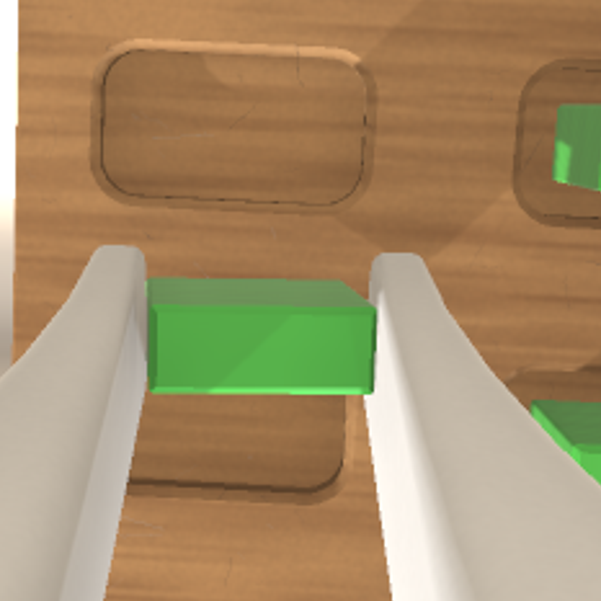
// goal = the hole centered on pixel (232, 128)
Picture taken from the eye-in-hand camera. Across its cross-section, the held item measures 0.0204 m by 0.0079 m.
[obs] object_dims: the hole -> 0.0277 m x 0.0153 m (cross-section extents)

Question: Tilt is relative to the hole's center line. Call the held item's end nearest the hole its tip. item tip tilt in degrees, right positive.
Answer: -6.1
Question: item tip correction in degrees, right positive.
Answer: 6.1
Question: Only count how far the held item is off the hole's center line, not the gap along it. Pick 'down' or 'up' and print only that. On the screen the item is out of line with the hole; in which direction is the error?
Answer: down
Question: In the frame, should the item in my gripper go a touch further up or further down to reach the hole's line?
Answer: up
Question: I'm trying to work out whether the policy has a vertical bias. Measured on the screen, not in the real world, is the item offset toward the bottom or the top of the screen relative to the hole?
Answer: Bottom
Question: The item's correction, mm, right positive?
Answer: -1.3 mm
